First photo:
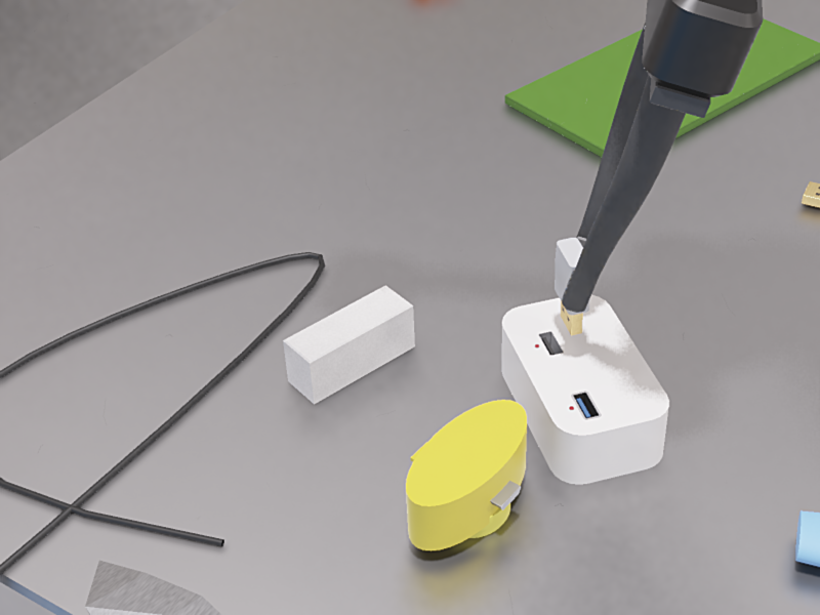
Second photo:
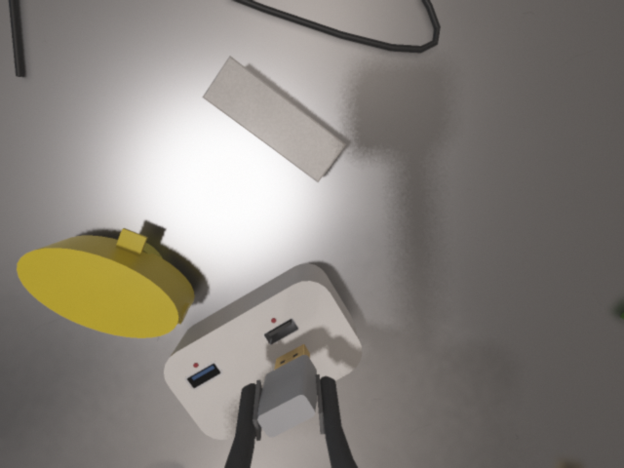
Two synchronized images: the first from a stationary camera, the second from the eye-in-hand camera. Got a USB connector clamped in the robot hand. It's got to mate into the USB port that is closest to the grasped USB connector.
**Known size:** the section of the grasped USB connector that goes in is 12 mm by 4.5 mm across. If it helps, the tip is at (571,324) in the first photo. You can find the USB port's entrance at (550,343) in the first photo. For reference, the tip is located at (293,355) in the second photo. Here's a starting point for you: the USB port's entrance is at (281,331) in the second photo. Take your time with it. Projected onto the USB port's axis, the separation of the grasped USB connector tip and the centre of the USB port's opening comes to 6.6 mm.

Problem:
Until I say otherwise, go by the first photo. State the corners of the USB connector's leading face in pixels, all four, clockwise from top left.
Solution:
(559,315), (571,312), (582,333), (571,336)
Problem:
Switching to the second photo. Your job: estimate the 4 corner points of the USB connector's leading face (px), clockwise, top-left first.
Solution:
(275,358), (304,343), (310,353), (282,368)
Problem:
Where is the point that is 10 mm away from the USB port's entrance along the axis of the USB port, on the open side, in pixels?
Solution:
(279,344)
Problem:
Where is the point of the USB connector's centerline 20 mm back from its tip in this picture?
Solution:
(289,386)
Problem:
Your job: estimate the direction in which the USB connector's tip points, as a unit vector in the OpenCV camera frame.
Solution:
[-0.01, -0.17, 0.98]
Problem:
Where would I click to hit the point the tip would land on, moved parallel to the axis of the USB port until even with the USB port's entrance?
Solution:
(293,347)
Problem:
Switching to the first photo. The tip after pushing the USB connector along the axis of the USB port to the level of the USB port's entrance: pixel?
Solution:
(570,337)
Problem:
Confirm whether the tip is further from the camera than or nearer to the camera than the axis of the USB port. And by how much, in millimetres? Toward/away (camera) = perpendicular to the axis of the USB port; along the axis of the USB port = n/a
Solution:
4 mm further
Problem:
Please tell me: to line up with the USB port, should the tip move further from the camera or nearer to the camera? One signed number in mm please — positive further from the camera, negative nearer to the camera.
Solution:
-4
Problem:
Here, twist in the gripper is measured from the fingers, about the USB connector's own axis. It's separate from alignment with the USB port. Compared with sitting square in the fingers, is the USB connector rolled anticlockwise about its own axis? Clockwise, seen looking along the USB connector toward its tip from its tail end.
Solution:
yes
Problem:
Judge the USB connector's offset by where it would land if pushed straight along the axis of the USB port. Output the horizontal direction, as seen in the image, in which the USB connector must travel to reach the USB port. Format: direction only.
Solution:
left
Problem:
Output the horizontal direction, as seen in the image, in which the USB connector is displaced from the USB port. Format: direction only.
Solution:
right
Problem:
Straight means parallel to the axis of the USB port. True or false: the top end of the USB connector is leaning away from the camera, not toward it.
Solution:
False
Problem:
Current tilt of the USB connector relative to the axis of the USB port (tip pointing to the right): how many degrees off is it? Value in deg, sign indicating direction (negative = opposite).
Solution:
1
